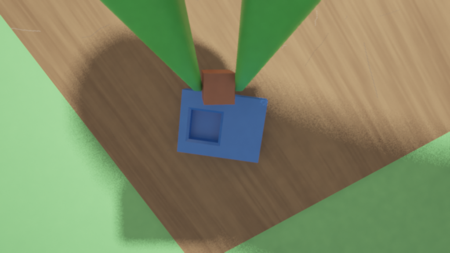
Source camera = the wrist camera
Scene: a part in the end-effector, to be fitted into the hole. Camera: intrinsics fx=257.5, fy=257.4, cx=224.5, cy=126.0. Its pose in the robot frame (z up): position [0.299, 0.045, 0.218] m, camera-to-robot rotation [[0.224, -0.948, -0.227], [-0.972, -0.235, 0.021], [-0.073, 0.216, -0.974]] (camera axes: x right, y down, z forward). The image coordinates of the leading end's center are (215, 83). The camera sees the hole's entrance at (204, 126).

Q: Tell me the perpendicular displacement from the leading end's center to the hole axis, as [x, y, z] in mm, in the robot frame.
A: [-36.5, 2.0, 0.0]
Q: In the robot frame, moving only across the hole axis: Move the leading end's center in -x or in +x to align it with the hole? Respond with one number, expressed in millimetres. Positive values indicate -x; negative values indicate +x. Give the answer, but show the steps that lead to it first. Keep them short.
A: Move right ≈ -10.2 mm, along [0.22, -0.97, 0.00]
Move down in the image ≈ 35.1 mm, along [-0.97, -0.22, 0.00]
x: -10.2 × 0.22 + 35.1 × -0.97 = -36.3 mm
So: 36.3
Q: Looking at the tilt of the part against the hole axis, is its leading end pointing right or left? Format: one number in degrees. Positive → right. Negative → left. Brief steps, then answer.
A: Leading end at (215, 83)
20 mm back along its center line: (218, 87)
If it were straight, that would be at (211, 85)
The difference has a component of 6.1 px right
At about 1.49 px/mm, that's 6.1 / 1.49 = 4.1 mm
Its rear end leans asin(4.1 / 20) = 12° that way, so its leading end points left
So: -12
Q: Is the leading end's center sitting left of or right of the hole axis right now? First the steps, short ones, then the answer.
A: Leading end at (215, 83), hole at (204, 126)
Gap along the axis ≈ 9.1 mm
Pushed straight in, it lands at (216, 82)
Its miss has a component of 12.8 px right
Scale that way ≈ 1.26 px/mm
Offset = 12.8 / 1.26 = 10.2 mm
So: right
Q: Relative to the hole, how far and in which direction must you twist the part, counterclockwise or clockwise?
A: Twist it 7° clockwise.
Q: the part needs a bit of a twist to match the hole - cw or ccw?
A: cw
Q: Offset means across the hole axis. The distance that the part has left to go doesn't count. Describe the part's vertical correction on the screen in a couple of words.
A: Move it down
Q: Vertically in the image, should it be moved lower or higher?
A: Lower
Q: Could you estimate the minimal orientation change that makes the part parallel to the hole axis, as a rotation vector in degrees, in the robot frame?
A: [-12, 1, 0]
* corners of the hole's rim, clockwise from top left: (190, 109), (221, 113), (217, 143), (187, 139)
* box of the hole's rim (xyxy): [187, 109, 221, 143]
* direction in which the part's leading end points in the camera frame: [-0.13, -0.29, 0.95]
